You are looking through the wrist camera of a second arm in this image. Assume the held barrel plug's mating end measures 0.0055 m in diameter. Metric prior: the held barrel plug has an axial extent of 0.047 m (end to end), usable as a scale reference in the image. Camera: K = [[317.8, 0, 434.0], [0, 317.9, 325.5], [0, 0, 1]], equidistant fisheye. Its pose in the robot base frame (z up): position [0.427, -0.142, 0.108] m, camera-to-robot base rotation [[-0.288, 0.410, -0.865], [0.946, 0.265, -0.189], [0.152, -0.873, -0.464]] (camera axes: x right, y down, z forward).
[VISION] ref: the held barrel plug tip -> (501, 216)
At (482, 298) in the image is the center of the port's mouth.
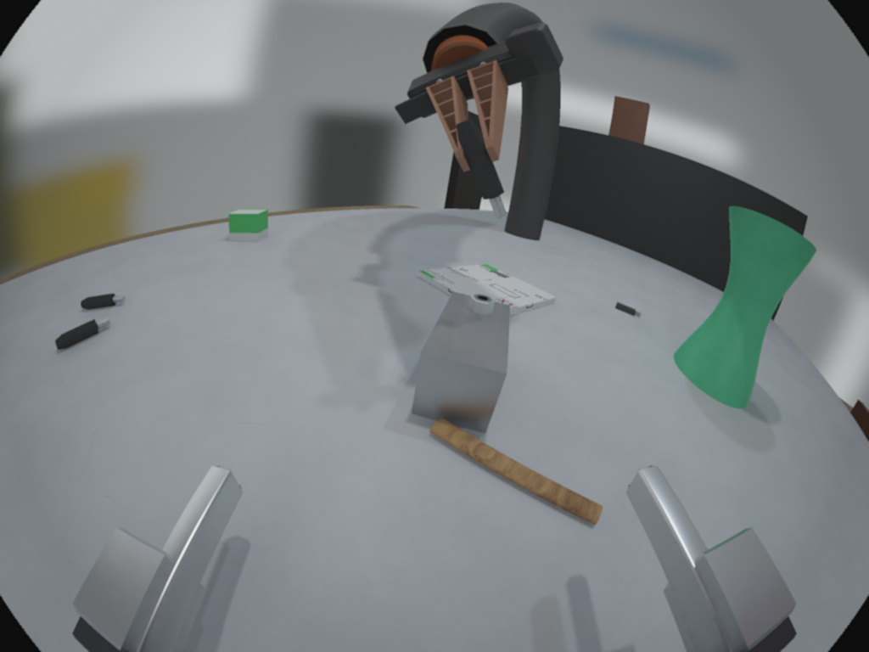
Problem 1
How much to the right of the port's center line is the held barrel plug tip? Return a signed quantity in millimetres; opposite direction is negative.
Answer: 0
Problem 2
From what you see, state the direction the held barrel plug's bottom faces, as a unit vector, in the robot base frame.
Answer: [-0.23, 0.49, -0.84]
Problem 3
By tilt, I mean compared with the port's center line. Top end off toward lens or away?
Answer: toward
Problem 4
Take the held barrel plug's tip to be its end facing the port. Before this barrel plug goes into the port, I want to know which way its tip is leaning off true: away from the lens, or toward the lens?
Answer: Away from the lens
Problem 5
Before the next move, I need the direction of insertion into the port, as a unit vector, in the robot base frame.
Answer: [0.00, 0.00, -1.00]
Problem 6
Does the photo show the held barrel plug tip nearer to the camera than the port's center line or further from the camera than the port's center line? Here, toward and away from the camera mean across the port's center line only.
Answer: Nearer
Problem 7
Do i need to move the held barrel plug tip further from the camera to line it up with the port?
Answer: Yes
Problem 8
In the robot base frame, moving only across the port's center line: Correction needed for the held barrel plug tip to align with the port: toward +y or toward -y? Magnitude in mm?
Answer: 1 mm -y
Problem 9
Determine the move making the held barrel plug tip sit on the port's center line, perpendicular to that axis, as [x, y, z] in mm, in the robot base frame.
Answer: [-4.3, -0.7, 0.0]
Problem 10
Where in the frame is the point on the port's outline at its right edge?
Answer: (488, 299)
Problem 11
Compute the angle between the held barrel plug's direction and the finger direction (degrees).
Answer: 67
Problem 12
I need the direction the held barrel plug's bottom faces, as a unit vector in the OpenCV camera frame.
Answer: [0.40, 0.77, 0.49]
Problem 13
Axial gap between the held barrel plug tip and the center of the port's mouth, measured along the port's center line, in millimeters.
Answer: 43 mm
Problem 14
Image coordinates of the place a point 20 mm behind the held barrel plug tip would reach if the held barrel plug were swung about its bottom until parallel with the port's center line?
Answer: (510, 175)
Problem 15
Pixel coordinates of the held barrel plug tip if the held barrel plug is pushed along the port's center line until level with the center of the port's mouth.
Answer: (483, 301)
